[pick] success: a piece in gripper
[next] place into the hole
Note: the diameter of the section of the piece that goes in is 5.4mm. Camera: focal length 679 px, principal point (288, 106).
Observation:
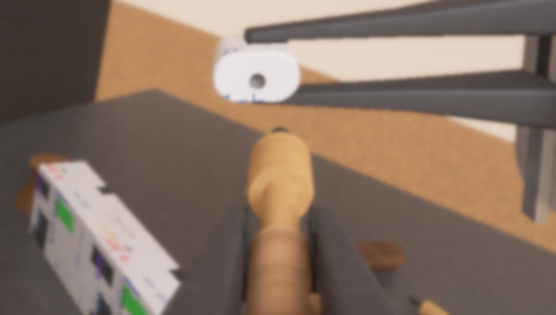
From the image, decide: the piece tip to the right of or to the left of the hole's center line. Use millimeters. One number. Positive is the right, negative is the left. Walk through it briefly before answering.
Tip at (280, 136), hole at (257, 81)
Gap along the axis ≈ 50.6 mm
Pushed straight in, it lands at (268, 85)
Its miss has a component of 11.1 px to the right
Scale that way ≈ 3.14 px/mm
Offset = 11.1 / 3.14 = 3.5 mm
=> 3.5

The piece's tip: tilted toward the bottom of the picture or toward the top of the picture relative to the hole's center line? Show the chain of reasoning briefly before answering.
Tip at (280, 136)
50 mm back along its center line: (279, 239)
If it were straight, that would be at (301, 226)
The difference has a component of 11.9 px toward the bottom of the picture
At about 5.11 px/mm, that's 11.9 / 5.11 = 2.3 mm
Its rear end leans asin(2.3 / 50) = 3° that way, so its tip points toward the top of the picture
=> Up

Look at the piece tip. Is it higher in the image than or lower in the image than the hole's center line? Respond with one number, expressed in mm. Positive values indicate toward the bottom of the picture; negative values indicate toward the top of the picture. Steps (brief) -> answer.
Tip at (280, 136), hole at (257, 81)
Gap along the axis ≈ 50.6 mm
Pushed straight in, it lands at (268, 85)
Its miss has a component of 4.5 px toward the bottom of the picture
Scale that way ≈ 3.05 px/mm
Offset = 4.5 / 3.05 = 1.5 mm
=> 1.5

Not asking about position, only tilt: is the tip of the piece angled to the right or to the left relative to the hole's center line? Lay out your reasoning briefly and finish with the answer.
Tip at (280, 136)
50 mm back along its center line: (279, 239)
If it were straight, that would be at (301, 226)
The difference has a component of 21.3 px to the left
At about 5.61 px/mm, that's 21.3 / 5.61 = 3.8 mm
Its rear end leans asin(3.8 / 50) = 4° that way, so its tip points to the right
=> Right

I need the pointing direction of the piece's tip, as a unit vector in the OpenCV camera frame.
[-0.01, -0.32, 0.95]

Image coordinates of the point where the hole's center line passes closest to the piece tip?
(266, 131)
